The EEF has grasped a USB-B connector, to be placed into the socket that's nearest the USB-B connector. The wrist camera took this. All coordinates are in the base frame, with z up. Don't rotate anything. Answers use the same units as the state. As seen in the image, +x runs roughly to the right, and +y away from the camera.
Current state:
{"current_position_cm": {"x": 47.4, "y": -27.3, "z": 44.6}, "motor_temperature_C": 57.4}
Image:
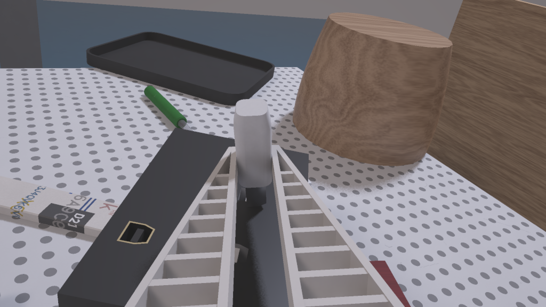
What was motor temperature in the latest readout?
57.4 C
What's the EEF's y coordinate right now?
-27.3 cm
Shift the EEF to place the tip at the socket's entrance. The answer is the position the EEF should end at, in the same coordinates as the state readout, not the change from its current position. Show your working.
Now at {"x": 47.4, "y": -27.3, "z": 44.6}
Move by {"x": -0.3, "y": 0.4, "z": -0.2}
x: 47.4 - 0.3 = 47.1
y: -27.3 + 0.4 = -26.9
z: 44.6 - 0.2 = 44.4
Final answer: {"x": 47.1, "y": -26.9, "z": 44.4}
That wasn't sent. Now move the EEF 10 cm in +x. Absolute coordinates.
{"x": 57.4, "y": -27.3, "z": 44.6}
